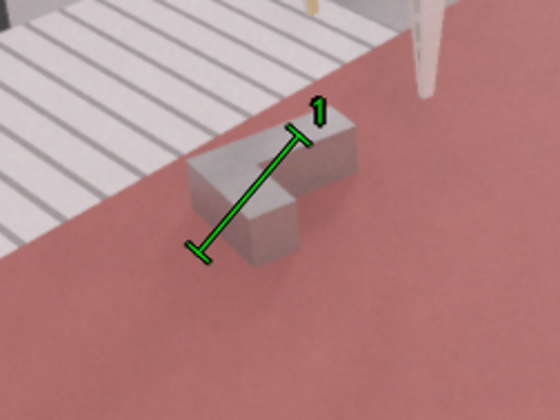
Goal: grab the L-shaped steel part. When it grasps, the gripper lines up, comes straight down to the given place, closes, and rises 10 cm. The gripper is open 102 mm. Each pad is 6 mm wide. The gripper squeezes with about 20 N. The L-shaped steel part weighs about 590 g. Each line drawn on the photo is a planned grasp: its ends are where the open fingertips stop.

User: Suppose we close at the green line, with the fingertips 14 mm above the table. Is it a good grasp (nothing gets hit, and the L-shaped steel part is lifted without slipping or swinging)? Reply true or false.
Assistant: false
